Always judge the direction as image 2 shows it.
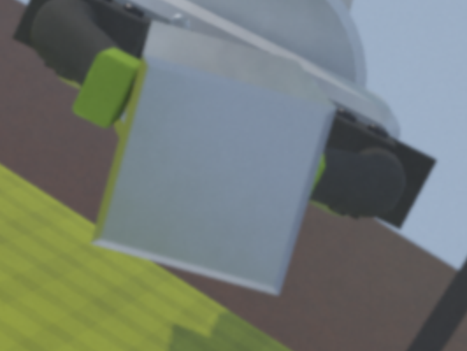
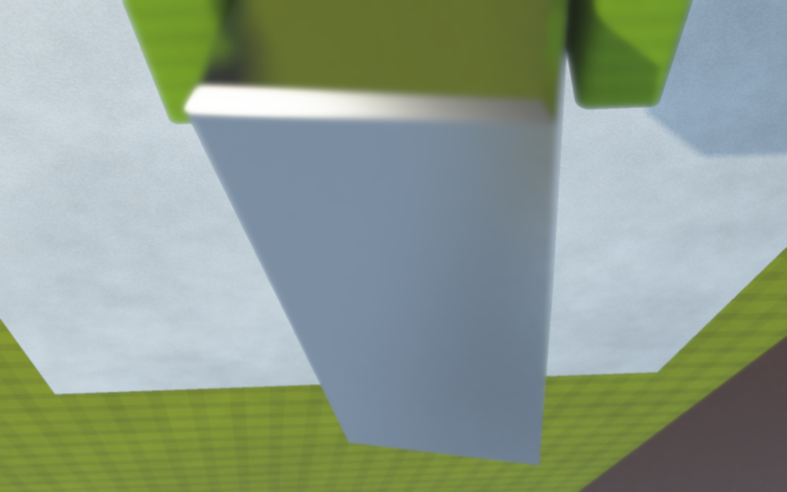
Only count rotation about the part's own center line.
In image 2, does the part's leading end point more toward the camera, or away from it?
away
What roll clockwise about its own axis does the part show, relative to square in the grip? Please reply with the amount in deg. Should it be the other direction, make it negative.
10.2
